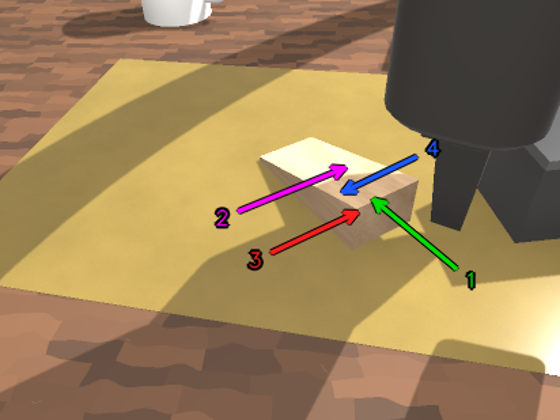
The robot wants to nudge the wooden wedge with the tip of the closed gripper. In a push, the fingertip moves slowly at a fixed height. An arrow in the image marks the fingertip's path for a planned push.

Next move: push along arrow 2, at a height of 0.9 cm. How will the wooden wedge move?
It slides, and turns clockwise by about 45° (seen from above).
